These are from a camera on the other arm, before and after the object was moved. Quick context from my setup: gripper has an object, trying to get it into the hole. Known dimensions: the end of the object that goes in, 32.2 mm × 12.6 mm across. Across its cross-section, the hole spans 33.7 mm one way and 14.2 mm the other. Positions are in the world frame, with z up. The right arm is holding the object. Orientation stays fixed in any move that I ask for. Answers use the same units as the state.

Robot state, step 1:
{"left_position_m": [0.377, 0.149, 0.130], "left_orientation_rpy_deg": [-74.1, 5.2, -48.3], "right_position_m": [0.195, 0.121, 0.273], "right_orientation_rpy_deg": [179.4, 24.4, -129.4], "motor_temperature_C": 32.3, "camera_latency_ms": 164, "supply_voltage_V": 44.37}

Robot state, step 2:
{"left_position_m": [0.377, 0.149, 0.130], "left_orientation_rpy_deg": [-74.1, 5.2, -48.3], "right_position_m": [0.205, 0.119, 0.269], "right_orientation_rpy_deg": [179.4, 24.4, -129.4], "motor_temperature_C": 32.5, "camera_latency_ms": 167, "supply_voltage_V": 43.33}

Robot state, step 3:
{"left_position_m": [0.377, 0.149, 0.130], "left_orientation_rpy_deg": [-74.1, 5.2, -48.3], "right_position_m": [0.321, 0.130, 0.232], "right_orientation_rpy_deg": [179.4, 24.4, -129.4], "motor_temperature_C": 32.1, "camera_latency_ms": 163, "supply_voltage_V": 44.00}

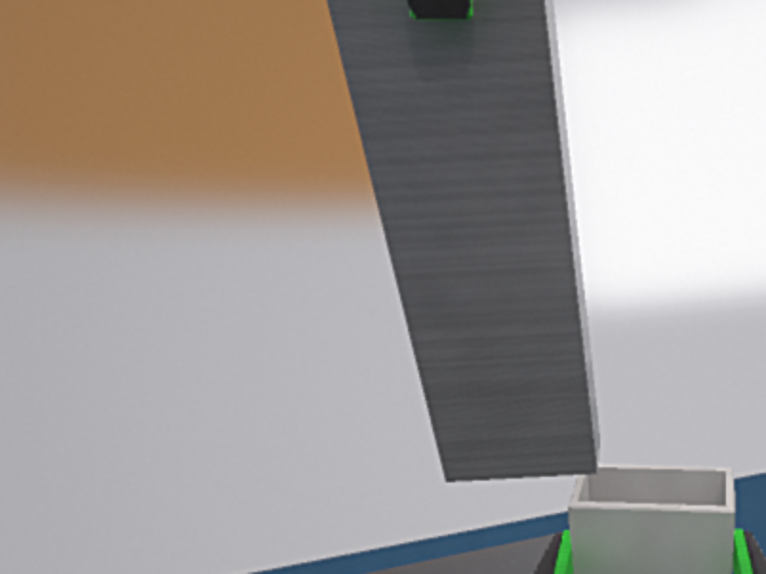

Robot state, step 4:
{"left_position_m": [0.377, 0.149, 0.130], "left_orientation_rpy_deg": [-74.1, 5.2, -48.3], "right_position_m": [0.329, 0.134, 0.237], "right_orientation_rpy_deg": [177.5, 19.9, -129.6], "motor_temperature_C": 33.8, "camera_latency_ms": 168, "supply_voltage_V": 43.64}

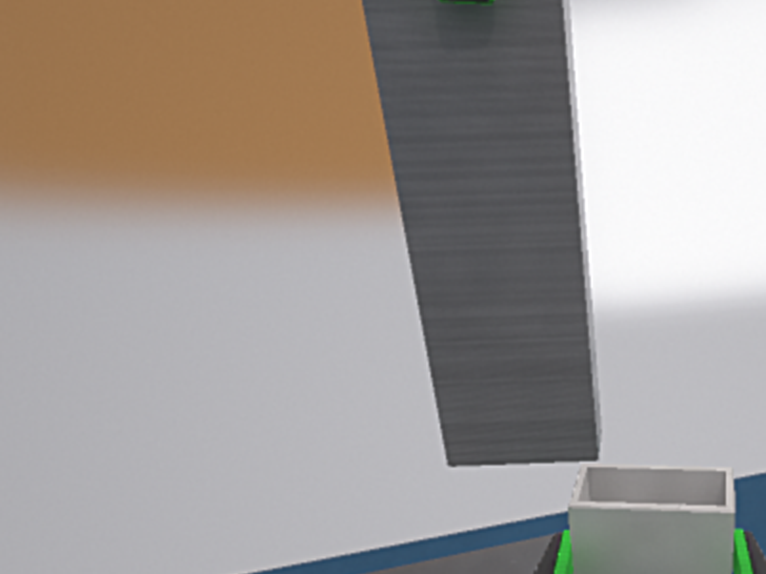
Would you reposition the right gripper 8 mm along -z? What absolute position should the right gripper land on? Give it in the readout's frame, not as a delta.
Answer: [0.329, 0.134, 0.229]

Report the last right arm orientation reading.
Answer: [177.5, 19.9, -129.6]

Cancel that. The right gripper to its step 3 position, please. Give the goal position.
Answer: [0.321, 0.130, 0.232]
